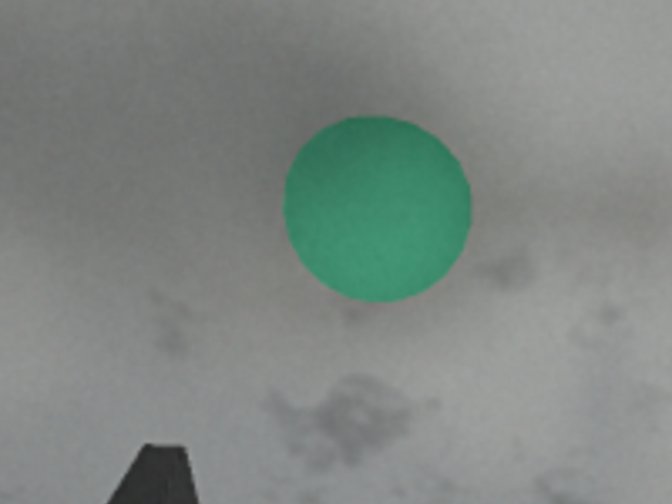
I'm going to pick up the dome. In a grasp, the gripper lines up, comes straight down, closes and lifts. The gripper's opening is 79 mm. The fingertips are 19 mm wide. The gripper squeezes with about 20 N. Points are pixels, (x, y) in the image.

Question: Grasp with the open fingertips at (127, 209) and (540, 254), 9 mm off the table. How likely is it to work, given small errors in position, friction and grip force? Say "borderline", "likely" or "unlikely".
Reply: borderline
